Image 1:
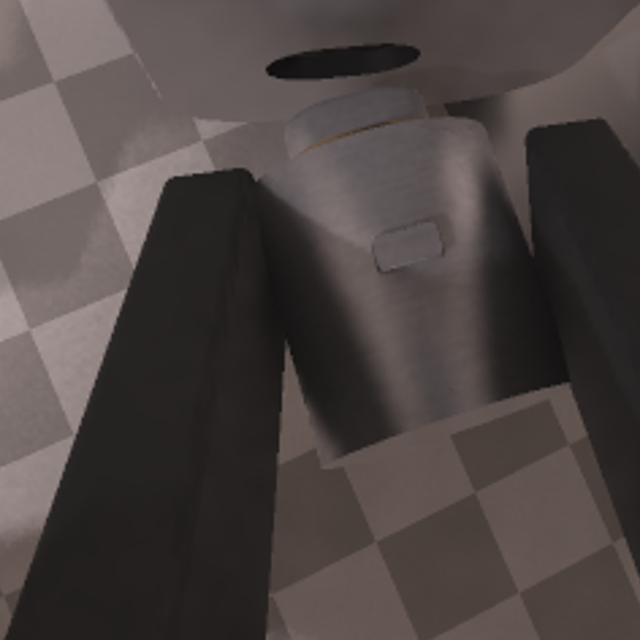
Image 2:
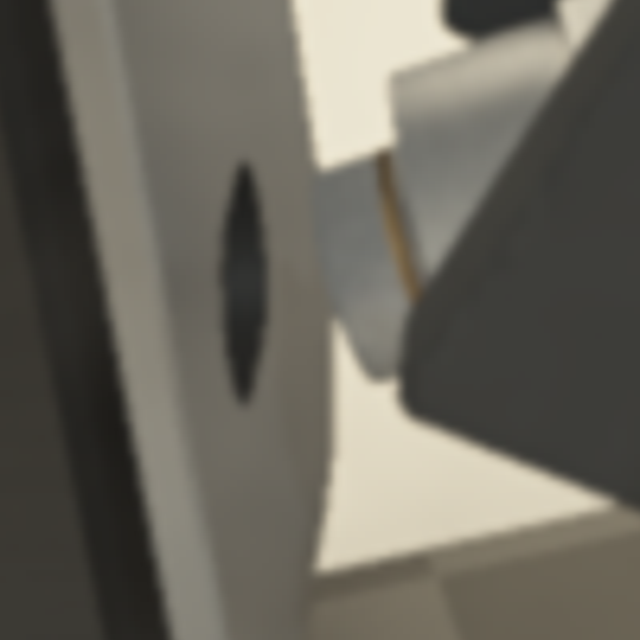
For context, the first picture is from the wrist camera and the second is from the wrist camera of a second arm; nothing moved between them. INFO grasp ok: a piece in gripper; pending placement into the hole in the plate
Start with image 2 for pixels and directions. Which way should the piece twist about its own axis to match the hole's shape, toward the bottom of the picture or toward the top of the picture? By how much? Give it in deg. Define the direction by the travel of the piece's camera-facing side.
2.4 degrees up
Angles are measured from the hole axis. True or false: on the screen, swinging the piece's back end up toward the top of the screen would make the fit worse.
True
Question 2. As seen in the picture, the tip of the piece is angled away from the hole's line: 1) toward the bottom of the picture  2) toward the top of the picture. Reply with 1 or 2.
1
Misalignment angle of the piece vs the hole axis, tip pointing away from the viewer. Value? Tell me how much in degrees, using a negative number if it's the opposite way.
-0.4
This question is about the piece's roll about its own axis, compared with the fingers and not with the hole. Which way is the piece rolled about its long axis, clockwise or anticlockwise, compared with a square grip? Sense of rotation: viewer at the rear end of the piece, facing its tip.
Clockwise
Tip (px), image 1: (352, 113)
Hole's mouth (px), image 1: (344, 62)
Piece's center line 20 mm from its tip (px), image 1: (415, 308)
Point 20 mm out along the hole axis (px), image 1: (372, 268)
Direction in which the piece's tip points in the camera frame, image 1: [-0.31, -0.90, 0.29]
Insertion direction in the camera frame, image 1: [-0.15, -0.98, 0.10]
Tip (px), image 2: (341, 278)
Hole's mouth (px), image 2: (244, 282)
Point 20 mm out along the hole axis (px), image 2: (629, 257)
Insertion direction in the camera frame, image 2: [-1.00, 0.06, 0.00]
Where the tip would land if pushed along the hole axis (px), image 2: (245, 284)
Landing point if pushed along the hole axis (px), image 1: (345, 63)
